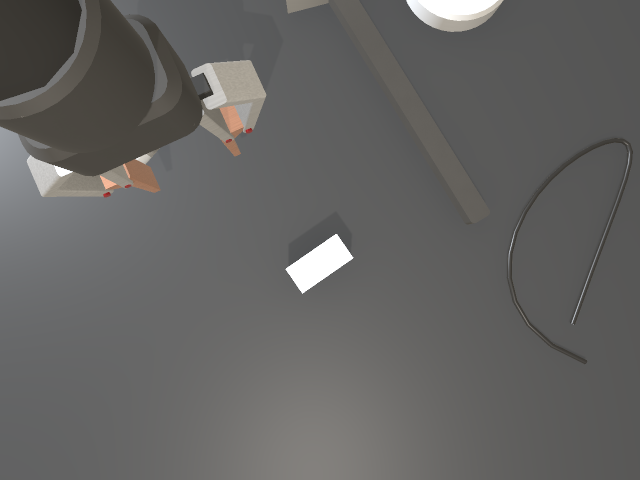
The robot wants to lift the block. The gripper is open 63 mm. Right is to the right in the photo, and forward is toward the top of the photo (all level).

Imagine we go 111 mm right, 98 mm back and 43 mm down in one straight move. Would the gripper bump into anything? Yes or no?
Yes
